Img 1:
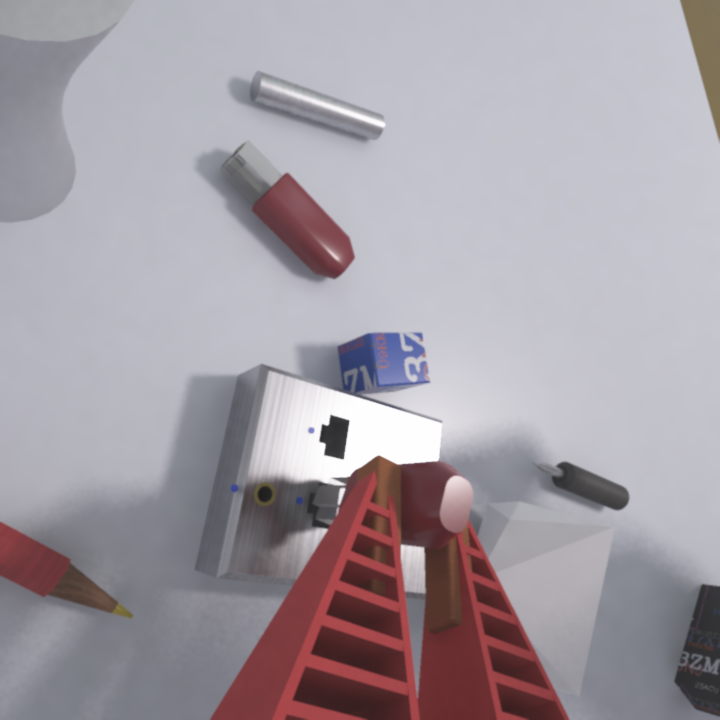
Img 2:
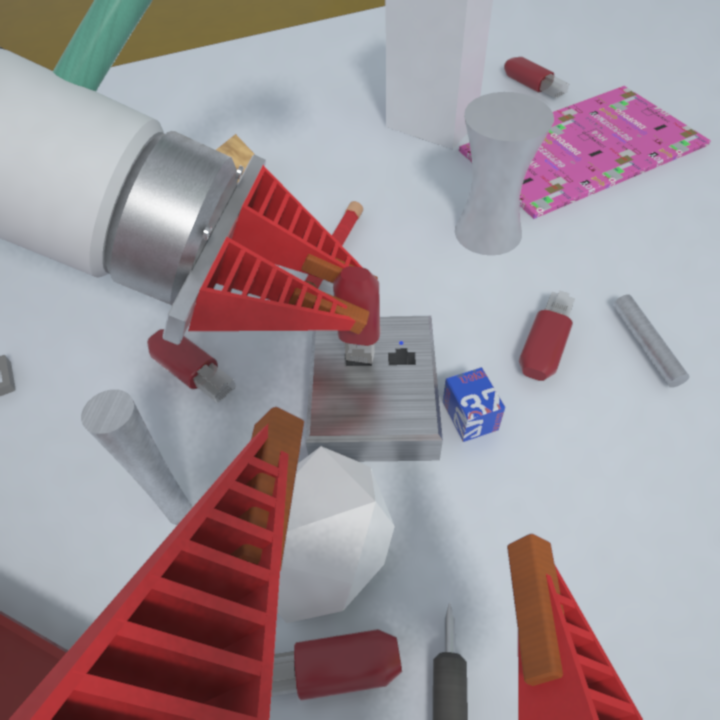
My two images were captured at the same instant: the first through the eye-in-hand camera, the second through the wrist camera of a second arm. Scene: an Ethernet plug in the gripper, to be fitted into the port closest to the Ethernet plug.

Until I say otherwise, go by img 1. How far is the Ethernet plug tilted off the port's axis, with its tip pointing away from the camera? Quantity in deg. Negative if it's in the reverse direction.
+1

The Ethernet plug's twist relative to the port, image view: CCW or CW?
CW

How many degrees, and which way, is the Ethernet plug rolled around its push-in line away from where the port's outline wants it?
11° clockwise.
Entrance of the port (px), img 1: (326, 505)
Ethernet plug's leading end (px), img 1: (331, 502)
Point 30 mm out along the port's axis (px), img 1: (390, 507)
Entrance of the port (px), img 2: (358, 359)
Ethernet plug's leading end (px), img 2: (360, 356)
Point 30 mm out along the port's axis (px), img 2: (355, 315)
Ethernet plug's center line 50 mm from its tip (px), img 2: (355, 274)
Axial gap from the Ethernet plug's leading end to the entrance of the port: 2.5 mm
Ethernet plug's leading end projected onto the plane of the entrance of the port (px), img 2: (360, 359)
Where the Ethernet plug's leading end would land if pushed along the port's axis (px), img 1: (327, 501)
